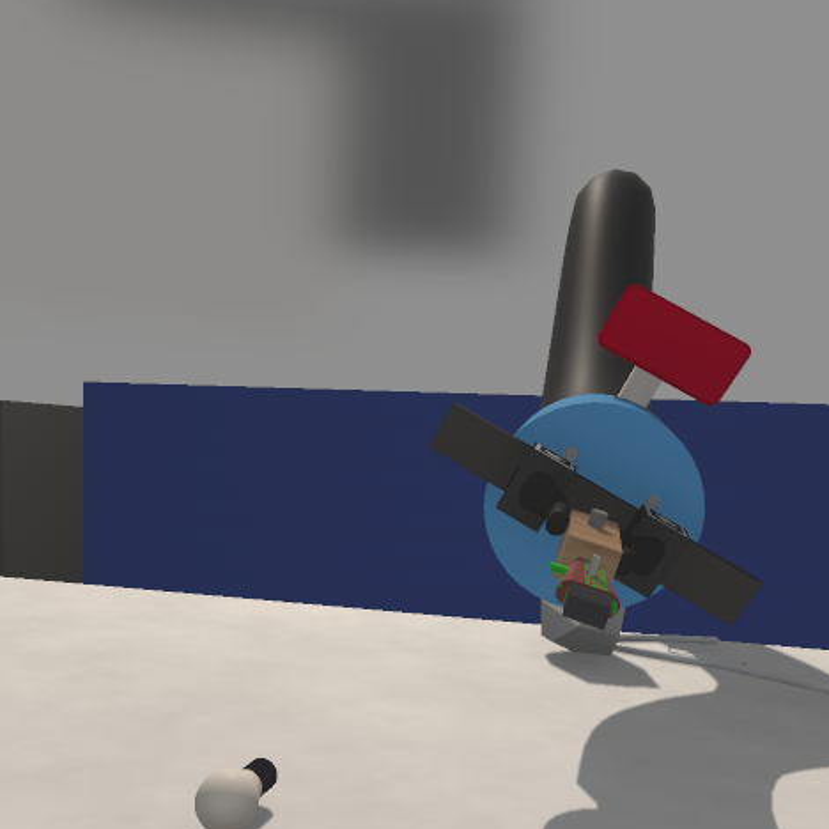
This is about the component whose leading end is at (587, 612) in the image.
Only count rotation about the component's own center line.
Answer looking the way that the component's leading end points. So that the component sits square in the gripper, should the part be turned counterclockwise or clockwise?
counterclockwise
